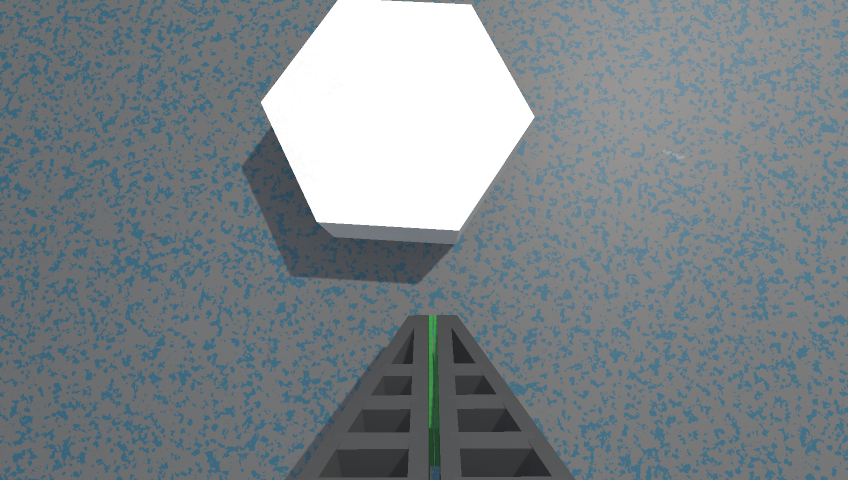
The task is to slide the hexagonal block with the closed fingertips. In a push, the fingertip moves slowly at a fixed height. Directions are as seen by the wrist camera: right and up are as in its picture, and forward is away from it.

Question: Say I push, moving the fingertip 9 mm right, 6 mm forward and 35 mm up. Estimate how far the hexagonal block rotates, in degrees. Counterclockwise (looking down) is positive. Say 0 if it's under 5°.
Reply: 15

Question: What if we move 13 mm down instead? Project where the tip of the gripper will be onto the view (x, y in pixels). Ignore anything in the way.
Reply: [432, 386]
